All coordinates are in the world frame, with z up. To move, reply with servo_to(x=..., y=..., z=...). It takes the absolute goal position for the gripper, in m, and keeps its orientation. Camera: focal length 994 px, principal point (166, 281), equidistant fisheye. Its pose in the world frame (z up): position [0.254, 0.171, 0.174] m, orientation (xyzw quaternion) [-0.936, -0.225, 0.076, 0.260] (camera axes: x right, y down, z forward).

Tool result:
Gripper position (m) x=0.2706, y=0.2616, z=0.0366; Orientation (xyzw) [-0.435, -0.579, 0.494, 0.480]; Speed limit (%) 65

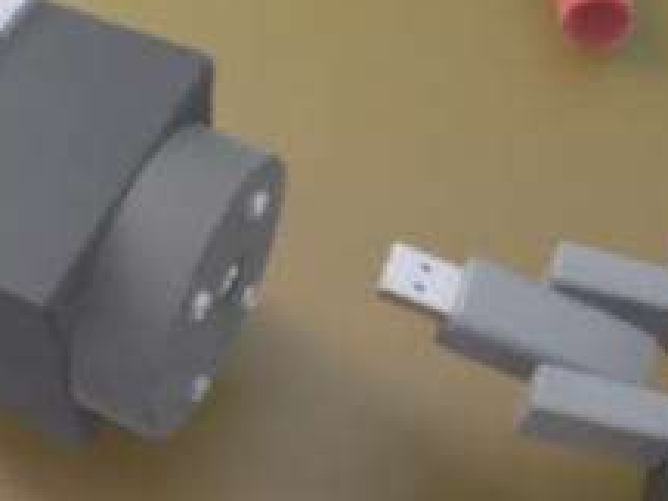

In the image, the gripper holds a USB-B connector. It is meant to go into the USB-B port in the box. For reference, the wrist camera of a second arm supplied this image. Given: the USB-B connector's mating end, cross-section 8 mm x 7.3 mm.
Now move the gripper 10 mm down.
servo_to(x=0.2706, y=0.2616, z=0.0266)

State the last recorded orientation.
[-0.435, -0.579, 0.494, 0.480]
